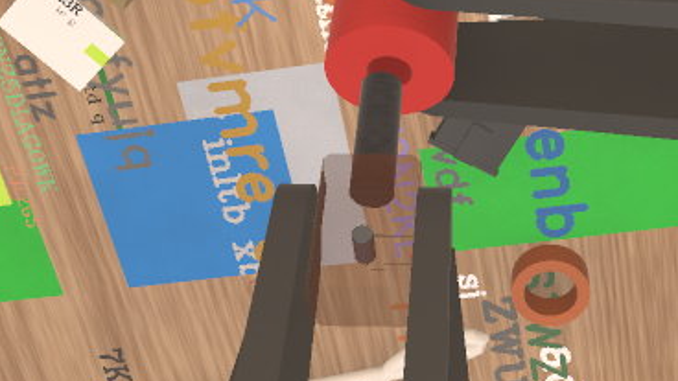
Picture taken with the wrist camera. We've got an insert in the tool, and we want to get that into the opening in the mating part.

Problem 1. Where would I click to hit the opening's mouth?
[389, 72]
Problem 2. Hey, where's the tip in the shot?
[382, 85]
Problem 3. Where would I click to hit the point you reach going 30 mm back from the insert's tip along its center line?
[364, 262]
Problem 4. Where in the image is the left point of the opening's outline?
[366, 69]
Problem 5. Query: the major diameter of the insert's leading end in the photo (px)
42 px
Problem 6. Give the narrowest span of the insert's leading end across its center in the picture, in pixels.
29 px
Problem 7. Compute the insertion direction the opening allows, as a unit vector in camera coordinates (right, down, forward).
[0.06, -0.81, 0.59]
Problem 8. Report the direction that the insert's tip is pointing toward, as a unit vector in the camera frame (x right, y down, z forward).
[0.04, -0.78, 0.62]
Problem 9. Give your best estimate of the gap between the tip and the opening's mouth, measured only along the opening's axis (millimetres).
5 mm
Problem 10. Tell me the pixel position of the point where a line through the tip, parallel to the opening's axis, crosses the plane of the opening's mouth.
[385, 60]
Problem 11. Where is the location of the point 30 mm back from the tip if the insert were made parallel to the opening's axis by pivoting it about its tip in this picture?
[361, 267]
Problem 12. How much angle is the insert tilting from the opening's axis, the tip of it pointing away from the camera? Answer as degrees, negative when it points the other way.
2
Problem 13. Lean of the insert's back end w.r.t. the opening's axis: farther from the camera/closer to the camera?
Closer
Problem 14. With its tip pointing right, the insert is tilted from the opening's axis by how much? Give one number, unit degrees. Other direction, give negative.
-1
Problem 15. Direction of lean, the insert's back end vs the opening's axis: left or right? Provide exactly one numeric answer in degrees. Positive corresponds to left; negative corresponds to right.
-1
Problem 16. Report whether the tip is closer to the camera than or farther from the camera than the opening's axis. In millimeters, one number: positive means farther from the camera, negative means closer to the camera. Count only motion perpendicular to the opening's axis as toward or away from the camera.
-2
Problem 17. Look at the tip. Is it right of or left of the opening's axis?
Left
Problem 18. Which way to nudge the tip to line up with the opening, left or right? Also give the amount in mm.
Right, 1 mm
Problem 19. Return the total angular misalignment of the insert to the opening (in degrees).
2°
